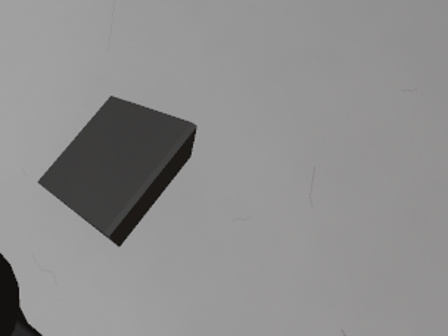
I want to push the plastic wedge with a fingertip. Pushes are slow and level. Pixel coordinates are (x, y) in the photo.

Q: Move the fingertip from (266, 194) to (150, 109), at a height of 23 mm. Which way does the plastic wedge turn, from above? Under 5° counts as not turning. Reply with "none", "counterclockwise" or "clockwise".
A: counterclockwise
